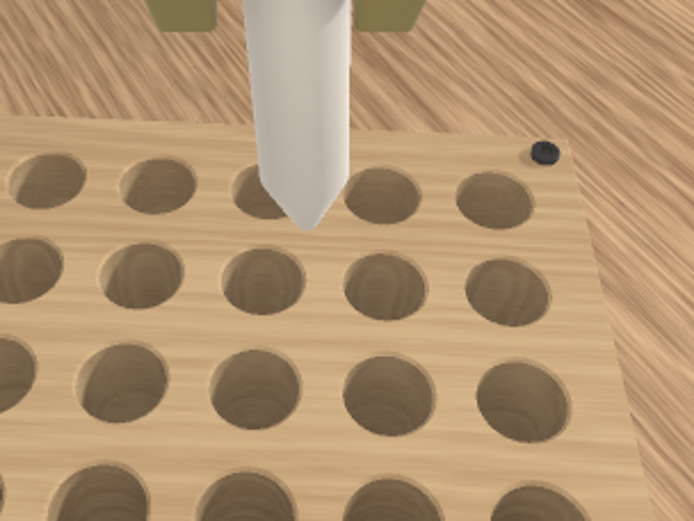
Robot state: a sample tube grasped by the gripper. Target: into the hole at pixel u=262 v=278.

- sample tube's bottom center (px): (306,222)
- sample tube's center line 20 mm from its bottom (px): (301,117)
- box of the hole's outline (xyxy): [221, 246, 302, 312]
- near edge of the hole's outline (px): (260,312)
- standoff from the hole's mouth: 33.1 mm
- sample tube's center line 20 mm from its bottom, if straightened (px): (312,116)

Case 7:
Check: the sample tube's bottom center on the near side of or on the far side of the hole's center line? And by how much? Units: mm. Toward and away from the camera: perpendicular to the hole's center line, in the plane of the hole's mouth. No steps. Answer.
15.0 mm to the near side

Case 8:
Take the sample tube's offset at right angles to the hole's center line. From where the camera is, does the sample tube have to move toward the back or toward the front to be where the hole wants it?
back

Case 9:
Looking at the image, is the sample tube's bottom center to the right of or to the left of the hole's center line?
right

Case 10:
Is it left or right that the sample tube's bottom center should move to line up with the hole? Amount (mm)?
6.6 mm left

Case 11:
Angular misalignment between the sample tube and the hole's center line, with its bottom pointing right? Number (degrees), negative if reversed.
4
